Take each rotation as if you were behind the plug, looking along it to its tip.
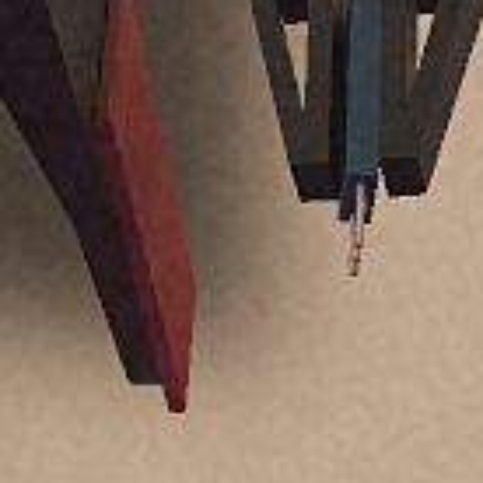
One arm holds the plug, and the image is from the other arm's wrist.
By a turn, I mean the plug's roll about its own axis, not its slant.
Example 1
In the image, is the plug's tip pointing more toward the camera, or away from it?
Toward

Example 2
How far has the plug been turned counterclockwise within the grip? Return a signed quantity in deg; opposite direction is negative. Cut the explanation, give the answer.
16
